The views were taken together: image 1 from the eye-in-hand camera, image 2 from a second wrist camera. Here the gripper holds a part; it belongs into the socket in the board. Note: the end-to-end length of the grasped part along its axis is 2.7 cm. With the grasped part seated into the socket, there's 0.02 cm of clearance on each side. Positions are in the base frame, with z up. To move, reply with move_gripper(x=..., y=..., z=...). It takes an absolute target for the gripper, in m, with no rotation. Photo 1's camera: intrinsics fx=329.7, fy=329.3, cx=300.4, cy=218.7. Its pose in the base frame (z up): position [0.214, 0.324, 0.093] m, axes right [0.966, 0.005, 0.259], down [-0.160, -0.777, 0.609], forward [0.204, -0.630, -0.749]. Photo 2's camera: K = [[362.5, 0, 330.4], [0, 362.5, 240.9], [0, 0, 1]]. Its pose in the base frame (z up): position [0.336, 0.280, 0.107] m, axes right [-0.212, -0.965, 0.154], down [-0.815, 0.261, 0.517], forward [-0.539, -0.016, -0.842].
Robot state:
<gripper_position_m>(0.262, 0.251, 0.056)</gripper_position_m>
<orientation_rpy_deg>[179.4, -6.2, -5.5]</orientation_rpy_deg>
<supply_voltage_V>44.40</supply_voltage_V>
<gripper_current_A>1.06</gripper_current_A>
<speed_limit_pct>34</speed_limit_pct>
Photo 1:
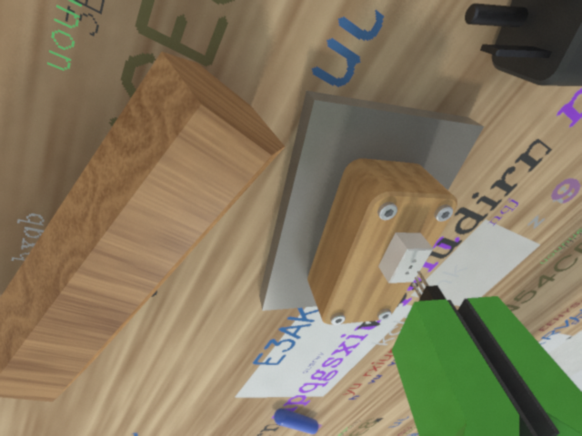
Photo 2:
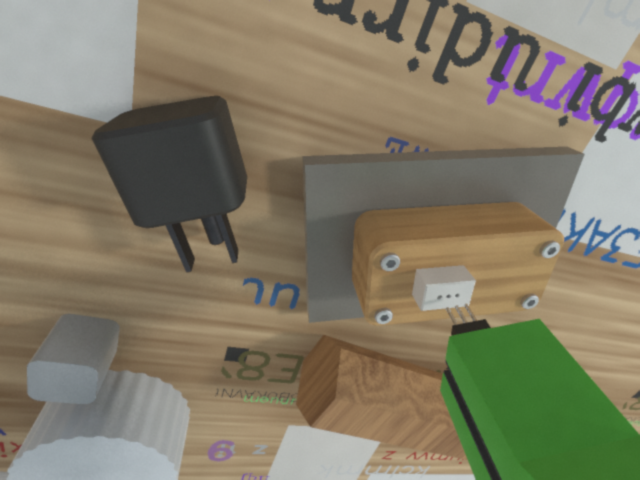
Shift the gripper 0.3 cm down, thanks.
move_gripper(x=0.262, y=0.251, z=0.053)

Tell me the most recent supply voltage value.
44.40 V

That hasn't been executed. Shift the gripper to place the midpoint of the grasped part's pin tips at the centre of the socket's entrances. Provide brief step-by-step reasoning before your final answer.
Now at (0.262, 0.251, 0.056)
Move by (0.000, 0.000, -0.004)
x: 0.262 + 0.000 = 0.262
y: 0.251 + 0.000 = 0.251
z: 0.056 - 0.004 = 0.052
So: move_gripper(x=0.262, y=0.251, z=0.052)
